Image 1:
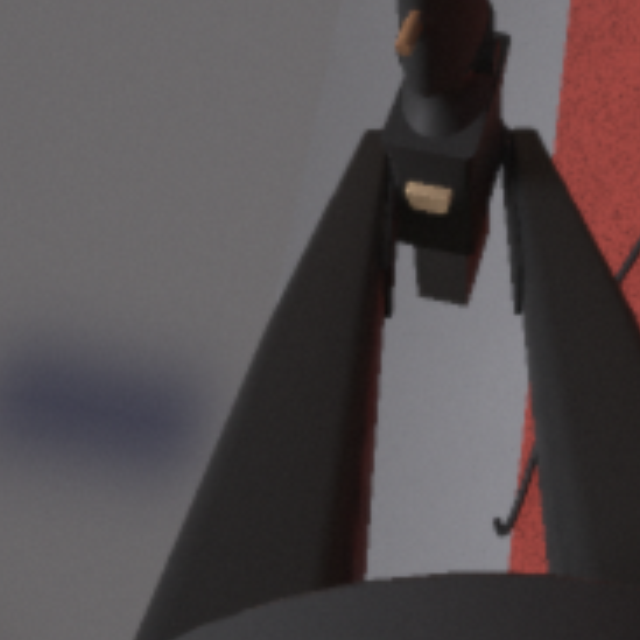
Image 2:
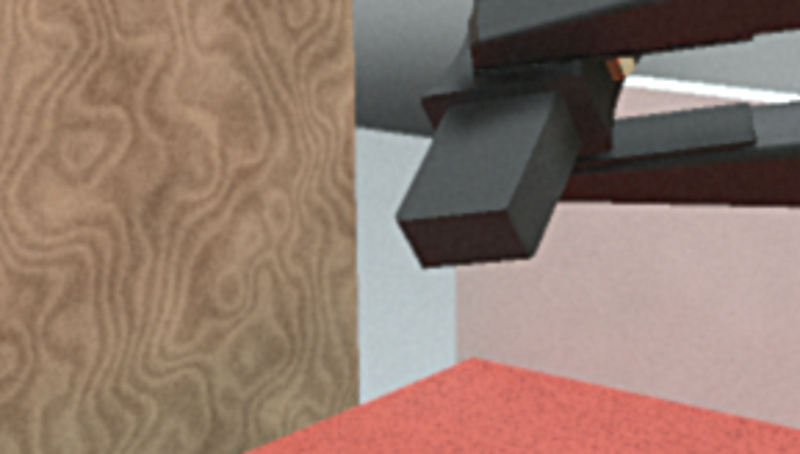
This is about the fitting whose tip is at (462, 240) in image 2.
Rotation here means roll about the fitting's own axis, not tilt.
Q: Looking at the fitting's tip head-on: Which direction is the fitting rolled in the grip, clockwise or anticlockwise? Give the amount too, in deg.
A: anticlockwise, 15°
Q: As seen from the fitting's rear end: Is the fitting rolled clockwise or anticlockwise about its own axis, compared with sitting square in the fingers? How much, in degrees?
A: clockwise, 15°
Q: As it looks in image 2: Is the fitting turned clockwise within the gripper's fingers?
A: no
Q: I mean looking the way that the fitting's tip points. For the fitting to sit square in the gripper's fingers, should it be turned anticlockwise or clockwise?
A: anticlockwise
